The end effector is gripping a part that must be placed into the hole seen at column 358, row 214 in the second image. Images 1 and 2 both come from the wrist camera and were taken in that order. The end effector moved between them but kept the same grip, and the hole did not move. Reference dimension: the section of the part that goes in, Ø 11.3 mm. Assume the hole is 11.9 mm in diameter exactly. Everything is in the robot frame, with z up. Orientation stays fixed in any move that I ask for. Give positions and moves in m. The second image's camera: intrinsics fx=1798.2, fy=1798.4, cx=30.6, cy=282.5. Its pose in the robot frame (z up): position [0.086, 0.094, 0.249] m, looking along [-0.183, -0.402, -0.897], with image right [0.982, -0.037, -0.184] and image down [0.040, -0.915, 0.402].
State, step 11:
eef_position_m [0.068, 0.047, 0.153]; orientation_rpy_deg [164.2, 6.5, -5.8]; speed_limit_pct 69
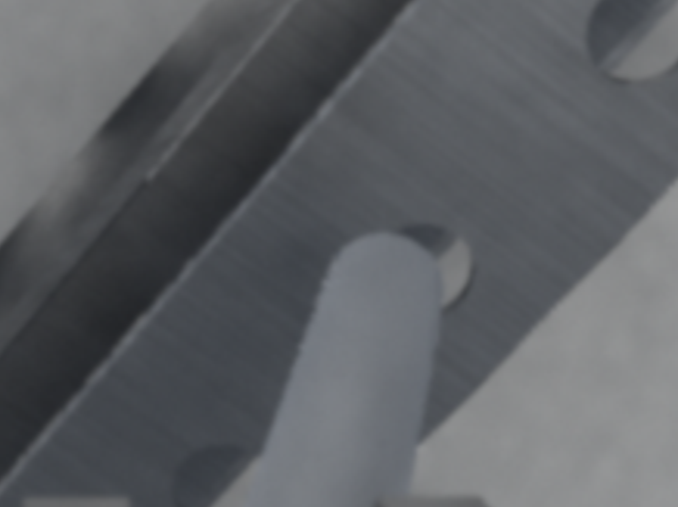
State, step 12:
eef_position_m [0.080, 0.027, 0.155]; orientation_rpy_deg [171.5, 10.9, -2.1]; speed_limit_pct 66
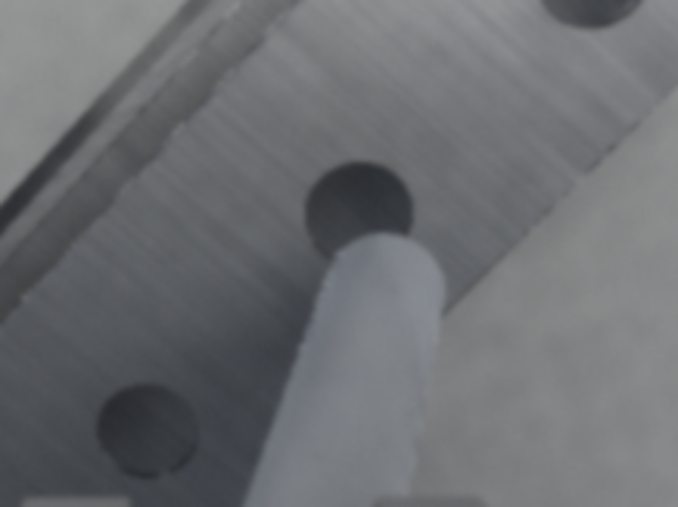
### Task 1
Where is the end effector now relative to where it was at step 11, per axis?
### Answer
[0.012, -0.020, 0.002]

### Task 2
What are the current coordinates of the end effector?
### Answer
[0.080, 0.027, 0.155]
